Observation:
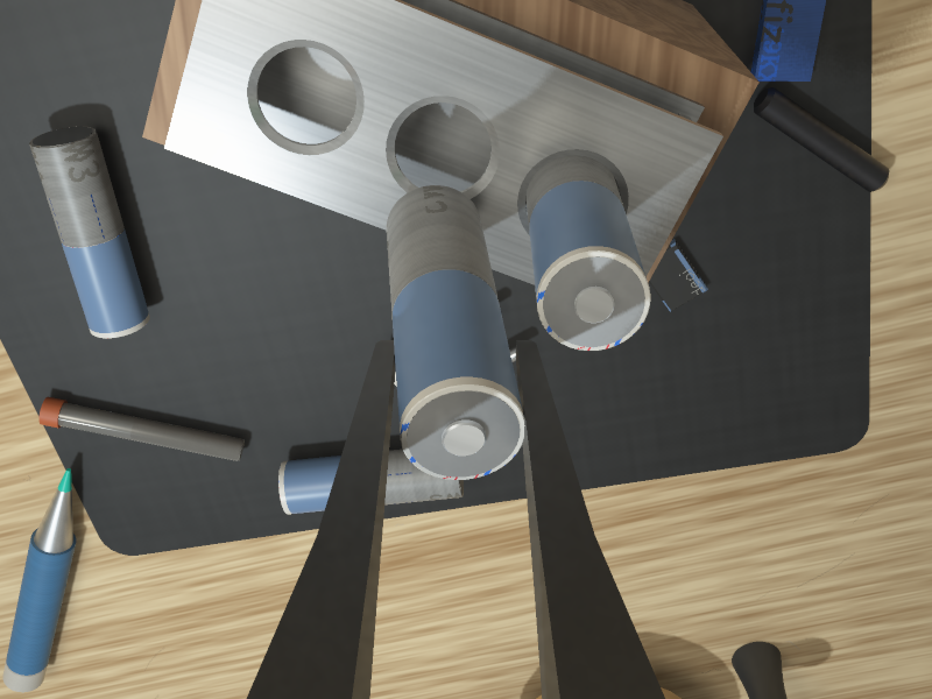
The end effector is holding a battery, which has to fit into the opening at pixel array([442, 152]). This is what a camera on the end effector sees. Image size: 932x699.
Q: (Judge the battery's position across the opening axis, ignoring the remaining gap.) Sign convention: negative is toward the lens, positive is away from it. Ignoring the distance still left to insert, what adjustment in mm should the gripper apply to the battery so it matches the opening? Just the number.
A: -14.5

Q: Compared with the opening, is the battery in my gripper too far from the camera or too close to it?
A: It's too far from the camera.

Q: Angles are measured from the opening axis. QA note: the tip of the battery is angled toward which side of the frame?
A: Left

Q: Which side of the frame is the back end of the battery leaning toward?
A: Right

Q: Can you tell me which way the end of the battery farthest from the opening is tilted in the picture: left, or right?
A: Right

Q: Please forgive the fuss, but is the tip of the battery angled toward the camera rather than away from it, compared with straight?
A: Yes

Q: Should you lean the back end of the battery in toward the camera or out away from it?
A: toward
